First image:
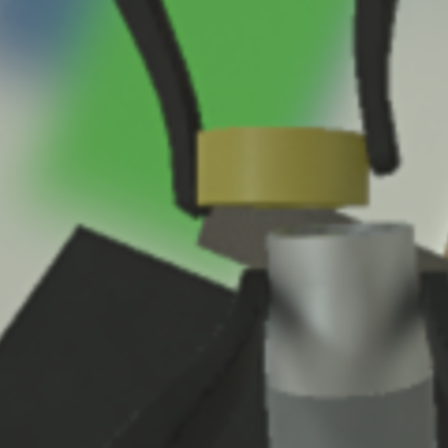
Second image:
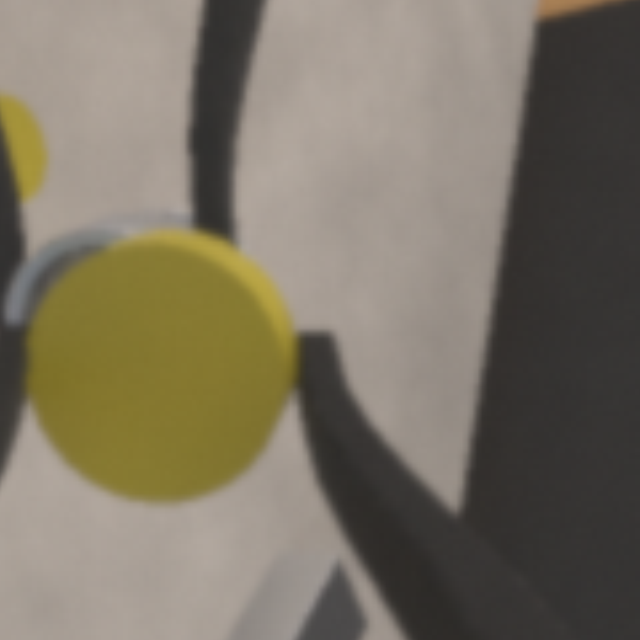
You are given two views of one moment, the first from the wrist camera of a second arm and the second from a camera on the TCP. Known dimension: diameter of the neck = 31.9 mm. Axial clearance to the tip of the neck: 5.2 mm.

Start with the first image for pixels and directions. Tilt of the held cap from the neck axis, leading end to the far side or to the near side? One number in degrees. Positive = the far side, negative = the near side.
-5
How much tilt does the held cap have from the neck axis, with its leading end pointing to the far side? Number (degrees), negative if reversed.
-5
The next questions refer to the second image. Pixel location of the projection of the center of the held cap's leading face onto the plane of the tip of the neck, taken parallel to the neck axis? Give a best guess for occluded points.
[180, 348]
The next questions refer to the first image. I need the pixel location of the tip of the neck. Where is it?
[340, 228]
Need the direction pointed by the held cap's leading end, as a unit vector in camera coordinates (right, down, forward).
[-0.01, 1.00, -0.01]
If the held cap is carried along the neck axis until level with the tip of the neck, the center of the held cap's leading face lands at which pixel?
[285, 229]
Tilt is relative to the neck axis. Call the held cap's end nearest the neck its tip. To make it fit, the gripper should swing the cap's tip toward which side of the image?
Right
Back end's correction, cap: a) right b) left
b
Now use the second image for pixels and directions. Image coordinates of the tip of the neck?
[99, 325]
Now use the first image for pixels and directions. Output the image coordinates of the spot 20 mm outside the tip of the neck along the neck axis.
[334, 135]
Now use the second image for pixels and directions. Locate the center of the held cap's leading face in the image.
[174, 352]
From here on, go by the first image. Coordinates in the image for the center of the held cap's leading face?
[284, 205]
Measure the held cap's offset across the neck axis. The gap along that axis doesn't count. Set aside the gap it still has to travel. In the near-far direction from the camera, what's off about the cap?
It's too far from the camera.
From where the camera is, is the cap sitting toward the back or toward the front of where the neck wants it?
back
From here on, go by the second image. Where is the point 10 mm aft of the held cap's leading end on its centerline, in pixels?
[160, 366]
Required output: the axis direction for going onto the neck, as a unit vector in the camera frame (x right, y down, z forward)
[0.18, -0.04, 0.98]
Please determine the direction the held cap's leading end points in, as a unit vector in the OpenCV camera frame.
[0.22, -0.15, 0.96]
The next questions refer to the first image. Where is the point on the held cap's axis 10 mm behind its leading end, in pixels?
[284, 161]
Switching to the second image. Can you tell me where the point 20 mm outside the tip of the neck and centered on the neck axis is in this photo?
[68, 338]
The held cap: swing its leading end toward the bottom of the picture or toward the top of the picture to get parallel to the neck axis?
down
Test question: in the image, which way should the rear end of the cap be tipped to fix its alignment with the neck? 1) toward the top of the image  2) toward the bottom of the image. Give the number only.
1
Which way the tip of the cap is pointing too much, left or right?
It points too much to the right.
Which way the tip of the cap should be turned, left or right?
It should be turned to the left.
